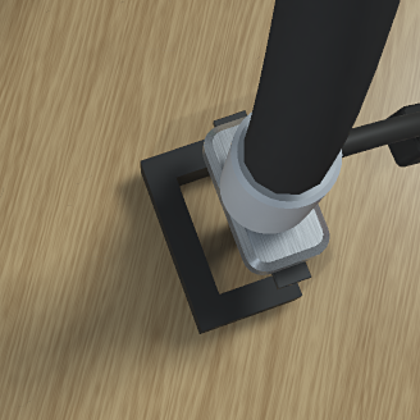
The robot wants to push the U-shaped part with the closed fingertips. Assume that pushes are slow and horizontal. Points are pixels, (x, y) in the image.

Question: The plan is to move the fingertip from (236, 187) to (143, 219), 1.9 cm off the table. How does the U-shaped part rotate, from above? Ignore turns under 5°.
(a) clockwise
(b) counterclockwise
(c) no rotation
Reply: b
